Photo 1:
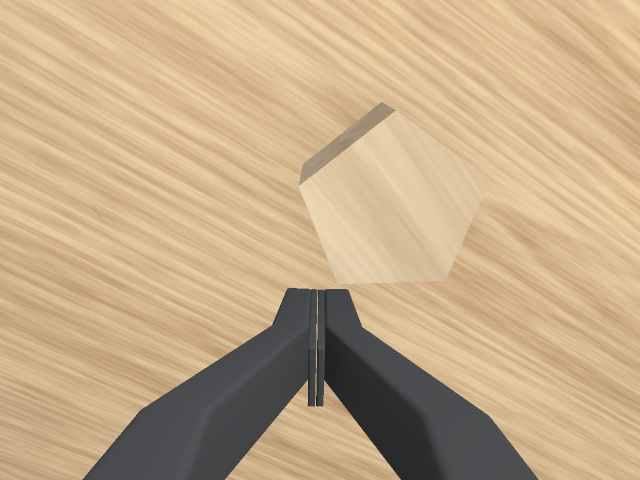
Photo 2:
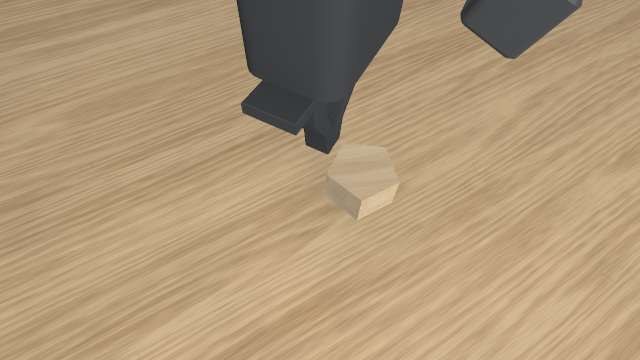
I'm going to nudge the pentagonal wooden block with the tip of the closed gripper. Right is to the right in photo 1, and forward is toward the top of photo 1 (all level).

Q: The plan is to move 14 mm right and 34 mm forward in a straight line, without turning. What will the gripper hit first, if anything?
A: The pentagonal wooden block
